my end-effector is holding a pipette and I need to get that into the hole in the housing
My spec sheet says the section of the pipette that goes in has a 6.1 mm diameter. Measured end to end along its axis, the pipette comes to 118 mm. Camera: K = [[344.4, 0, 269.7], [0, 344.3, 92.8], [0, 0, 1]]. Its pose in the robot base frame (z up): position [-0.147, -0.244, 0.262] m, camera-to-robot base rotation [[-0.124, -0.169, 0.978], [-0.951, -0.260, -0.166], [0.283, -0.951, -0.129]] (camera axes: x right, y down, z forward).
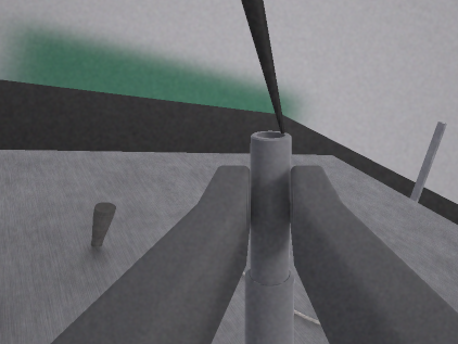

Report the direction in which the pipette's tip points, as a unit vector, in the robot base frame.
[-0.13, -0.48, -0.87]
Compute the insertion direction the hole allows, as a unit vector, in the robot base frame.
[-0.07, -0.27, -0.96]
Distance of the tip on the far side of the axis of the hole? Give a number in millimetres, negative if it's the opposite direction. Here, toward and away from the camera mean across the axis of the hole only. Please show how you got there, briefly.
Tip at [283, 133], hole at [270, 134]
Gap along the axis ≈ 0.3 mm
Pushed straight in, it lands at [283, 134]
Its miss has a component of 1.0 px further from the camera
Scale that way ≈ 0.78 px/mm
Offset = 1.0 / 0.78 = 1.3 mm
Answer: 1.3
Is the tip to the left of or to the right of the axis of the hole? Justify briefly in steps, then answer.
Tip at [283, 133], hole at [270, 134]
Gap along the axis ≈ 0.3 mm
Pushed straight in, it lands at [283, 134]
Its miss has a component of 12.3 px to the right
Scale that way ≈ 3.63 px/mm
Offset = 12.3 / 3.63 = 3.4 mm
Answer: right
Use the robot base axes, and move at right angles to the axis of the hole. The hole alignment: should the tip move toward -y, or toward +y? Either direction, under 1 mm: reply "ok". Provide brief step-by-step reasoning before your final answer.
Move to the right ≈ -3.4 mm, along [-0.15, -0.95, 0.27]
Move further from the camera ≈ -1.3 mm, along [0.99, -0.16, -0.03]
y: -3.4 × -0.95 + -1.3 × -0.16 = 3.4 mm
Answer: +y
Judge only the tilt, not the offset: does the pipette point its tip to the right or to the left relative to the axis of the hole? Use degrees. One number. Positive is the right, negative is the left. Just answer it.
14
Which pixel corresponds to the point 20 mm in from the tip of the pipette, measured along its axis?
[266, 62]
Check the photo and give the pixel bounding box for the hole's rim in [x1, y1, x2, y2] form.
[256, 131, 285, 138]
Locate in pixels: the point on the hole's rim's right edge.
[285, 135]
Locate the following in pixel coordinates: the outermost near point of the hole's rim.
[270, 138]
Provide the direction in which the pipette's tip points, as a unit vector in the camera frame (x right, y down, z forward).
[0.23, 0.97, 0.06]
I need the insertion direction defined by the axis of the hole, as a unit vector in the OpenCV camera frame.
[-0.01, 1.00, 0.10]
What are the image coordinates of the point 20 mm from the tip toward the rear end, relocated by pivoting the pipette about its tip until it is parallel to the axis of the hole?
[284, 60]
